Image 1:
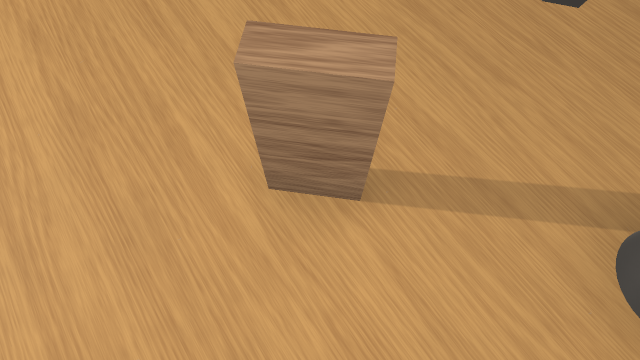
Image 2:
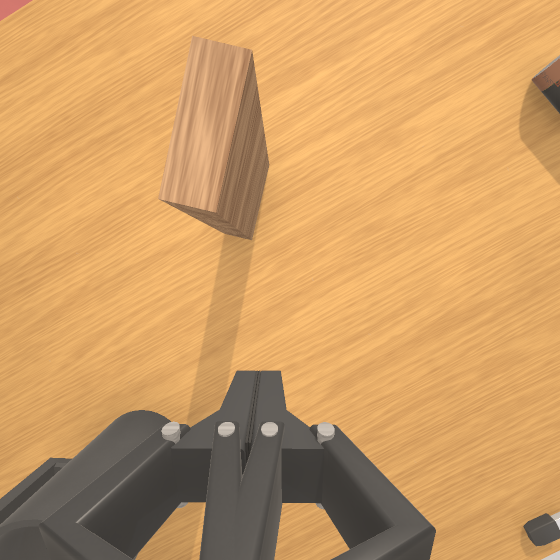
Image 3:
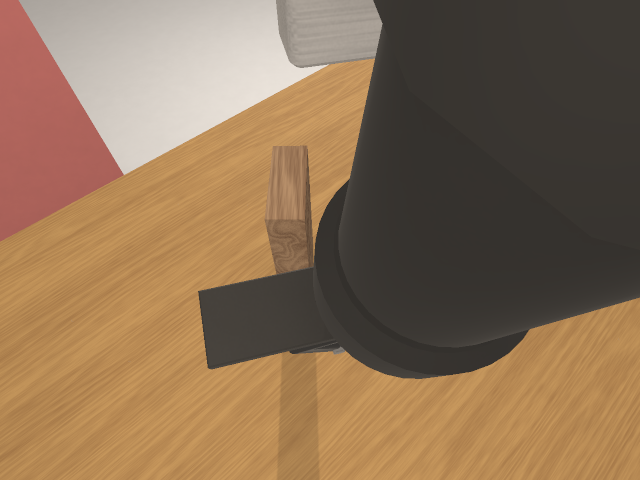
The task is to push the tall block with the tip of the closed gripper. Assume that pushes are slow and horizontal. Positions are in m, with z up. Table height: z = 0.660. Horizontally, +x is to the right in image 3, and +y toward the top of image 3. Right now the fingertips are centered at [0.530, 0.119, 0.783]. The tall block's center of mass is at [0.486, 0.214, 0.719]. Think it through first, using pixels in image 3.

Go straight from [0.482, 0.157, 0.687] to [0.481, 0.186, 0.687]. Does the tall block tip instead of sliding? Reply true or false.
Center of mass: [294, 235]
Path: [289, 325] to [289, 289]
The push is 0.027 m up, and the edge of the base is 0.031 m past the center of mass.
Tipping takes table friction over about 1.1, and most tables have less.
Answer: false
